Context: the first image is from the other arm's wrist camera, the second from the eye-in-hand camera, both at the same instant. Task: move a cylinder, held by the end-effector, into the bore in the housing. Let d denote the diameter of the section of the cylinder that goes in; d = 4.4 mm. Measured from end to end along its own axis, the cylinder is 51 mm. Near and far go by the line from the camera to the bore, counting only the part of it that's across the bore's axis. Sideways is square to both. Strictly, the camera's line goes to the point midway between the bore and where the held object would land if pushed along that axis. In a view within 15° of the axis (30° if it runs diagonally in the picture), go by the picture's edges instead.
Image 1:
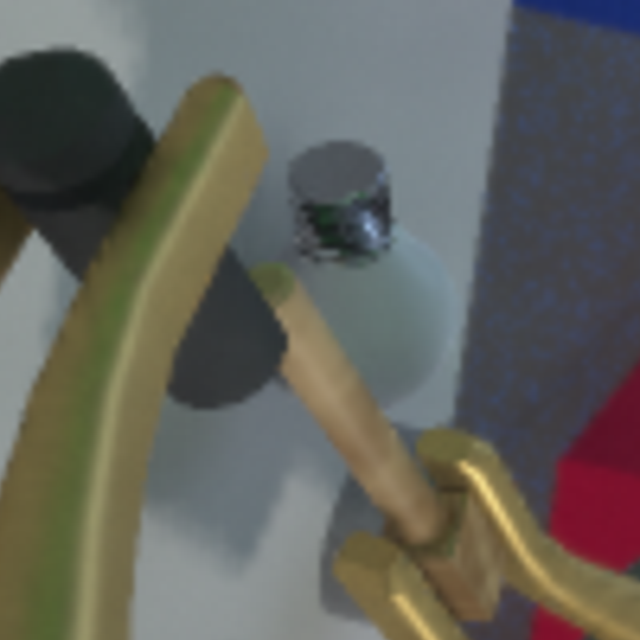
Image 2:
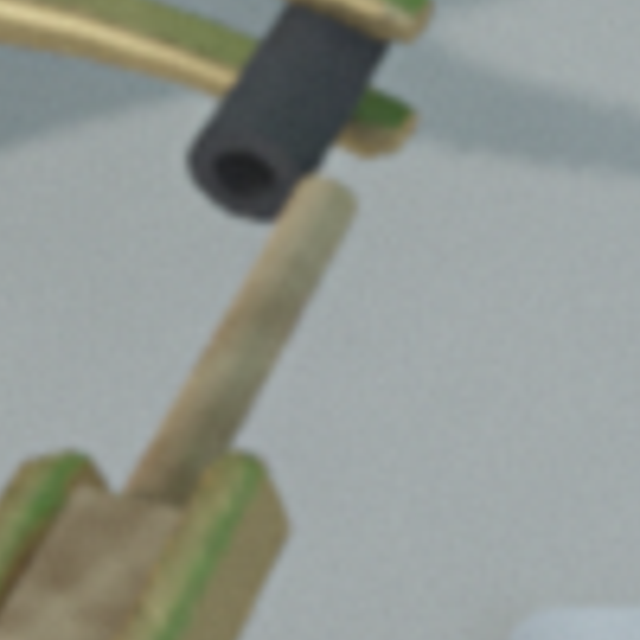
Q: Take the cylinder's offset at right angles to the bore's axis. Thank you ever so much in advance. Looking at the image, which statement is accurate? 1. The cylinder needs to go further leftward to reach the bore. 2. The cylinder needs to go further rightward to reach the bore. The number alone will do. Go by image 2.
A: 1
